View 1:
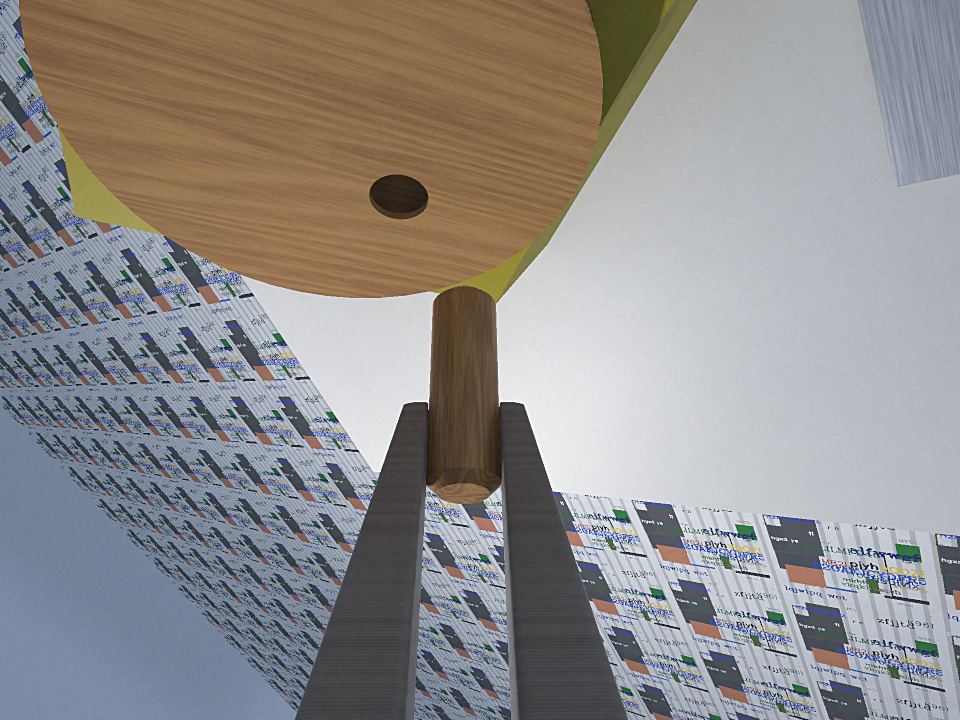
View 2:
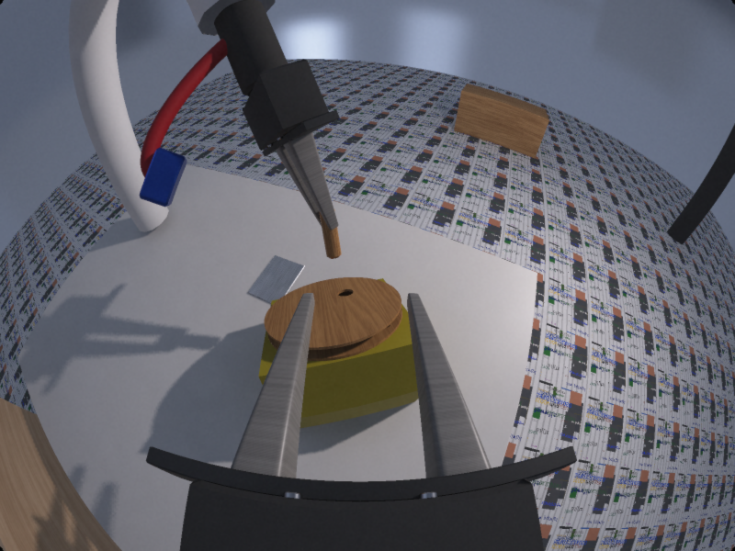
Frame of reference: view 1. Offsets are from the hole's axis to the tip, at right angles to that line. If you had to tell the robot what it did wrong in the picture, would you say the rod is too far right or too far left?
I'd say it's too far right.
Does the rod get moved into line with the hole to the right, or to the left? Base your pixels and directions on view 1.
left
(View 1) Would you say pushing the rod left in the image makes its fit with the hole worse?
No
